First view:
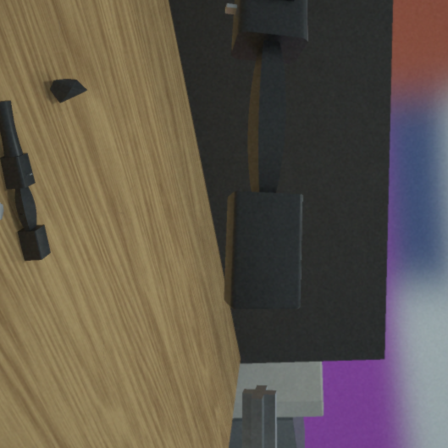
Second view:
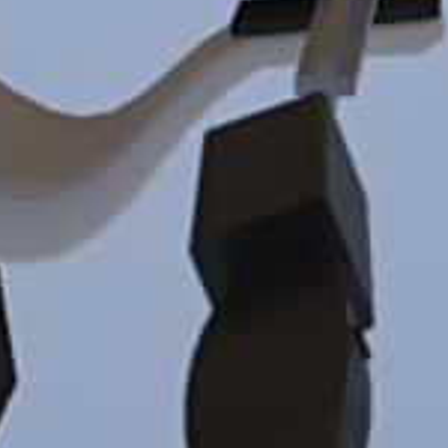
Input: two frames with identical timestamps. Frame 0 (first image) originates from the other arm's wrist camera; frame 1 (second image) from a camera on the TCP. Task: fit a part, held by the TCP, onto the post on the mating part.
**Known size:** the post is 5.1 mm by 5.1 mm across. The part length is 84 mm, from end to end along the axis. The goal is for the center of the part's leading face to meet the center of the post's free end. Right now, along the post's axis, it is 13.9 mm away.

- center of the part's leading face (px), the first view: (260, 305)
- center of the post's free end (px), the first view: (259, 391)
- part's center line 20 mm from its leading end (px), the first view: (264, 174)
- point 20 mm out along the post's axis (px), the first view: (259, 263)
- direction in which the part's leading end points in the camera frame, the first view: [-0.03, 0.99, -0.10]
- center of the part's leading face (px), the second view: (285, 167)
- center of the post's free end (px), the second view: (324, 86)
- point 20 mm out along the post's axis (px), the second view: (293, 201)
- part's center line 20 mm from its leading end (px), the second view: (280, 313)
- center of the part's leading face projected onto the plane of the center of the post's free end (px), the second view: (308, 91)
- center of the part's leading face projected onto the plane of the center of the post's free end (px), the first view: (260, 395)

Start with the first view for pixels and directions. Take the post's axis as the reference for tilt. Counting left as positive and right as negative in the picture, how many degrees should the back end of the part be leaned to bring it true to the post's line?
2°

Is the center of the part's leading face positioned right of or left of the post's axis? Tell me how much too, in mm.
0.2 mm right

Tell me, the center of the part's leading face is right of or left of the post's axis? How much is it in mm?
0.2 mm right

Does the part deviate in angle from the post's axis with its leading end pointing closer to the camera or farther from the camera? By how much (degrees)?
7° closer

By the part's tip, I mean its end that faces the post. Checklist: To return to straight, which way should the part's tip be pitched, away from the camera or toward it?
The tip should be pitched 7° away from the camera.

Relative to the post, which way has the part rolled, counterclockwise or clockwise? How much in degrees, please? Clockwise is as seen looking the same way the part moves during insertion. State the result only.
19° counterclockwise

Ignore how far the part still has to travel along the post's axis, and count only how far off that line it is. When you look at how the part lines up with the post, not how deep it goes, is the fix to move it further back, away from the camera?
Yes
